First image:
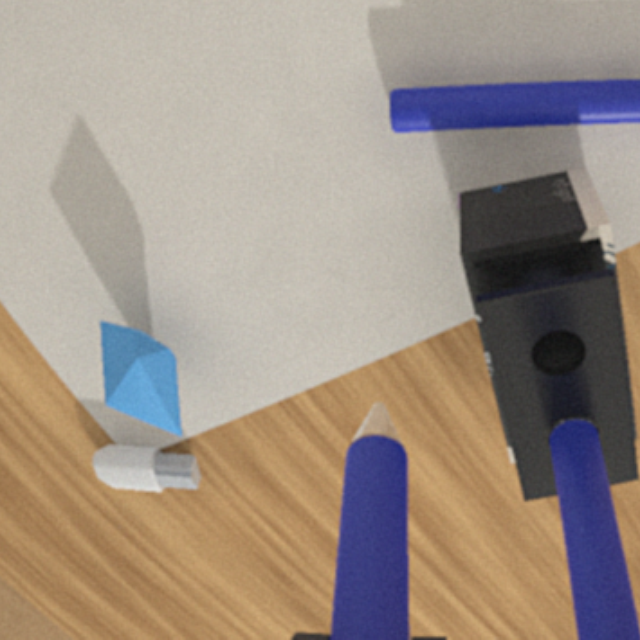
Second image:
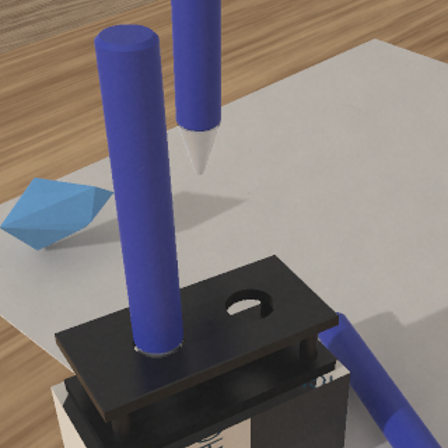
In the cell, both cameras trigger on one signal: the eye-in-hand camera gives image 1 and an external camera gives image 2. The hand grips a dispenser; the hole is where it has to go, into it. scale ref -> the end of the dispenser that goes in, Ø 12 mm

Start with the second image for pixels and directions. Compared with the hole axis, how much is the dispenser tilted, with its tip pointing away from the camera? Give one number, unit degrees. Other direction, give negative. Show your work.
Tip at (199, 172)
30 mm back along its center line: (197, 77)
If it were straight, that would be at (194, 74)
The difference has a component of 2.3 px nearer to the camera
At about 1.58 px/mm, that's 2.3 / 1.58 = 1.5 mm
Its rear end leans asin(1.5 / 30) = 3° that way, so its tip points further from the camera
So: 3
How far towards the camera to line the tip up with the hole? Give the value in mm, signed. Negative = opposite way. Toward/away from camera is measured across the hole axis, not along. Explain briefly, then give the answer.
The second image: tip at (199, 172), hole at (250, 304)
The first image: tip at (379, 406), hole at (558, 353)
Let g be the gap along the axis, d the offset away from the second image's camera, and s the offset to the right in the second image
s ≈ -12.6 mm
In the second image it looks 38.5 mm out along the axis: 0.77 g + 0.64 d + 0.02 s = 38.5
In the first image it looks -40.4 mm across the axis (right is positive): -0.88 d + 0.48 s = -40.4
Solving: g = 17.9 mm, d = 39.0 mm
So: 39.0
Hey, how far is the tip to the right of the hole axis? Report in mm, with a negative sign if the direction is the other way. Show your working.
Tip at (199, 172), hole at (250, 304)
Gap along the axis ≈ 17.9 mm
Pushed straight in, it lands at (202, 224)
Its miss has a component of 44.3 px to the left
Scale that way ≈ 3.52 px/mm
Offset = 44.3 / 3.52 = 12.6 mm
So: -12.6
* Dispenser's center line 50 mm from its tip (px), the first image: (371, 581)
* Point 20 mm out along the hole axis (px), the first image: (569, 405)
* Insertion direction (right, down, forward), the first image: [0.01, -0.40, 0.92]
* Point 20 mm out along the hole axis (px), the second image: (249, 243)
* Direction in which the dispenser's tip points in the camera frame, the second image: [-0.07, 0.76, 0.65]
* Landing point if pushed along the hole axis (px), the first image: (385, 359)
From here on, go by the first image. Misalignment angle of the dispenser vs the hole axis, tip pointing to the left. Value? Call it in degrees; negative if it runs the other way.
3
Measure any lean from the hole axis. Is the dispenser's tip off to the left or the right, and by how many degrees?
The left, 3°
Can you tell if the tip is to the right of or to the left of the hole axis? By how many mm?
Left, 41.2 mm
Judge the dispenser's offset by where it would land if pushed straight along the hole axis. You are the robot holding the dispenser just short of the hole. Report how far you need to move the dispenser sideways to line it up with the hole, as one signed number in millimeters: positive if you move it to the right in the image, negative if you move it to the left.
+41.2 mm
